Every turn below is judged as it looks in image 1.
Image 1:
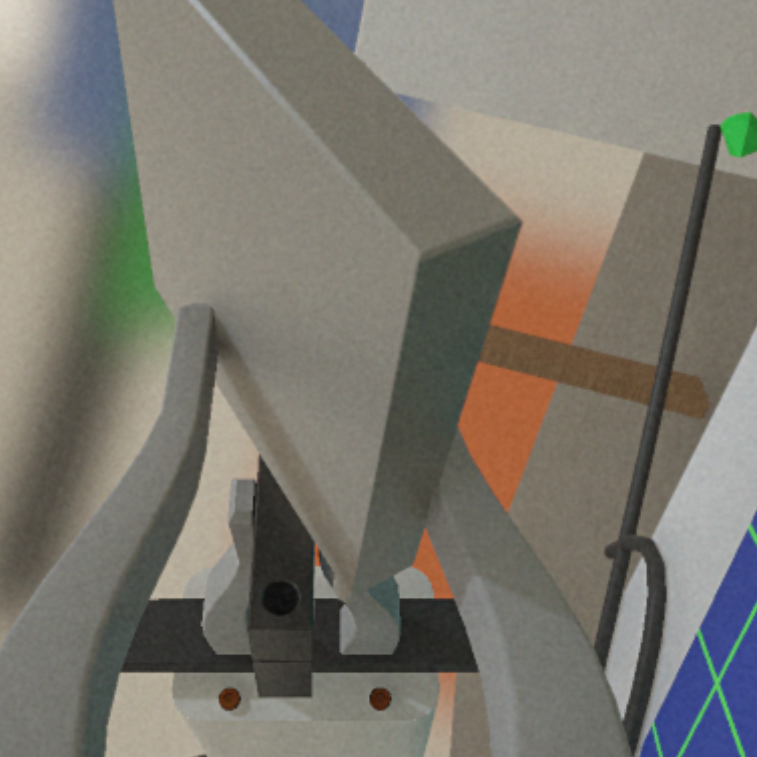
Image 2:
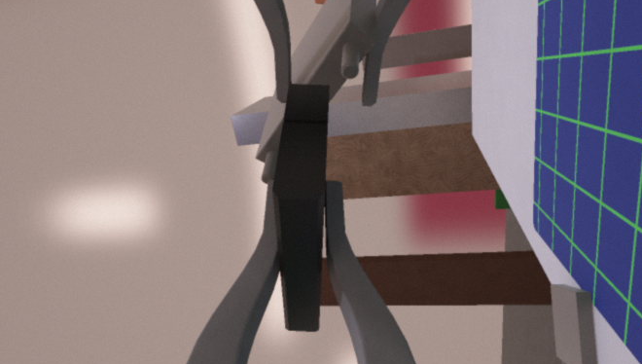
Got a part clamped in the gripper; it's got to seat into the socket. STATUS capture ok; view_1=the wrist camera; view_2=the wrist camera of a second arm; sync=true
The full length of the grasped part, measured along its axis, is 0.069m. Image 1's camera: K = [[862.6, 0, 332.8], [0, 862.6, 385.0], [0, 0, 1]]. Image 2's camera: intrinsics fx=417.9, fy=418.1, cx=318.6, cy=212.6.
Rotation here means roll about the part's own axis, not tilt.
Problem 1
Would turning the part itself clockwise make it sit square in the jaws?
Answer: Yes
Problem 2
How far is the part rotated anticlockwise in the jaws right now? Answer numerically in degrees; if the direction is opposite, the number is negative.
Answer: +31
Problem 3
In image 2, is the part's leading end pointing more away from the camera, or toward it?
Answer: Toward
